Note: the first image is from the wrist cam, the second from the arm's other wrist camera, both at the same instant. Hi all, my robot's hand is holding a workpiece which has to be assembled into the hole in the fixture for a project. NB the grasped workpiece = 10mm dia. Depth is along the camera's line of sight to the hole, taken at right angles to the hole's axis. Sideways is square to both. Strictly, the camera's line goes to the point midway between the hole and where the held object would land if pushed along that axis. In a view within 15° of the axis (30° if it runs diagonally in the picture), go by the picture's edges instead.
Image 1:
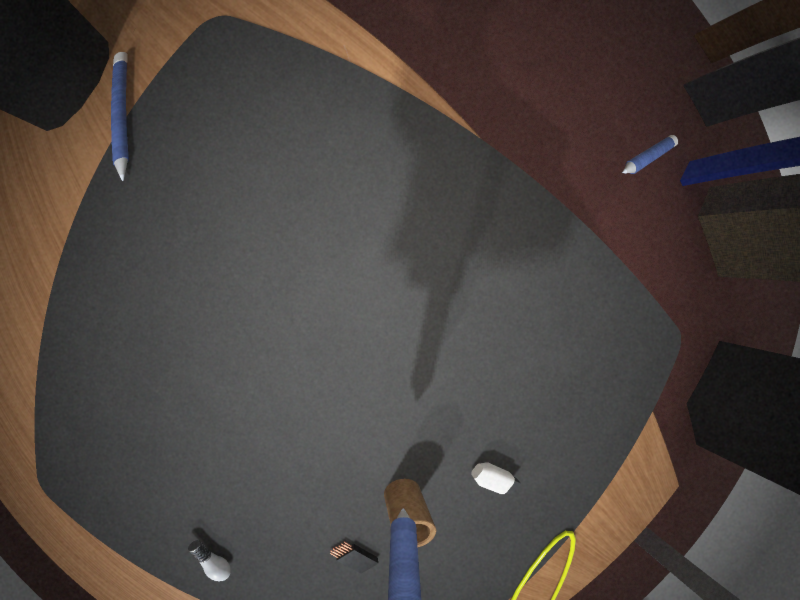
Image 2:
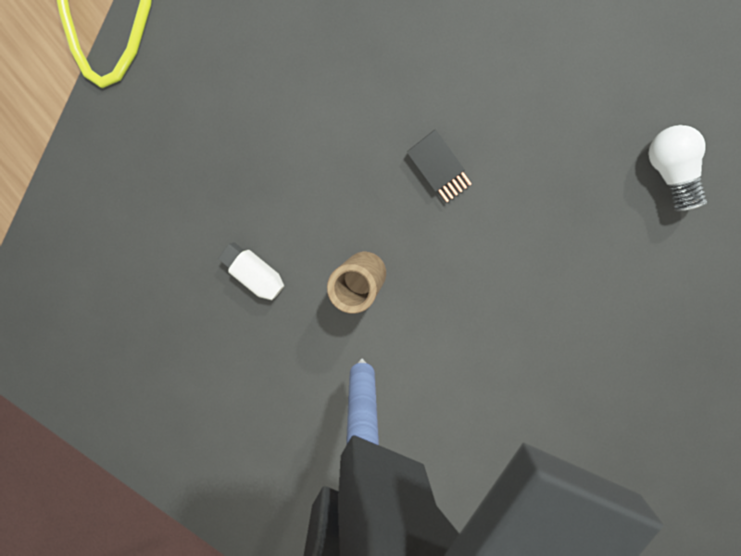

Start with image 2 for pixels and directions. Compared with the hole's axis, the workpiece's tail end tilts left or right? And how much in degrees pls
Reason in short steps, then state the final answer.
Leading end at (362, 360)
50 mm back along its center line: (362, 431)
If it were straight, that would be at (336, 417)
The difference has a component of 30.1 px right
At about 3.13 px/mm, that's 30.1 / 3.13 = 9.6 mm
Its tail end leans asin(9.6 / 50) = 11° that way, so its leading end points left
Answer: 11 deg right
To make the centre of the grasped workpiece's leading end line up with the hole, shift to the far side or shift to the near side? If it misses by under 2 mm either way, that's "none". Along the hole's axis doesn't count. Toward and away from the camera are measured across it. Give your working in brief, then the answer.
Image 2: leading end at (362, 360), hole at (351, 289)
Image 1: leading end at (403, 509), hole at (415, 535)
Let g be the gap along the axis, d the offset away from image 2's camera, and s the offset to the right in image 2
s ≈ 19.3 mm
In image 2 it looks 20.0 mm out along the axis: 0.29 g + 0.94 d - 0.16 s = 20.0
In image 1 it looks -12.8 mm out along the axis: 0.75 g - 0.52 d - 0.41 s = -12.8
Solving: g = 8.7 mm, d = 21.9 mm
Answer: near side
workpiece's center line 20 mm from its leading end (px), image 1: (403, 538)
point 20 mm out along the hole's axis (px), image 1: (424, 563)
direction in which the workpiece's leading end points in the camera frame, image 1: [0.00, 0.00, 1.00]
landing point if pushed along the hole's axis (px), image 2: (365, 352)
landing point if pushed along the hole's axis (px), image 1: (399, 497)
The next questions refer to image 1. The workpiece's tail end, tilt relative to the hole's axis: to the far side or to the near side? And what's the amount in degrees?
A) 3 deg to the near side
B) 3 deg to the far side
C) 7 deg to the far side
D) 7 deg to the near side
D
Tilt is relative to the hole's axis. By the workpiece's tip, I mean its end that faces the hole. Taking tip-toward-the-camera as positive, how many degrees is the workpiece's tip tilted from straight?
-7 degrees
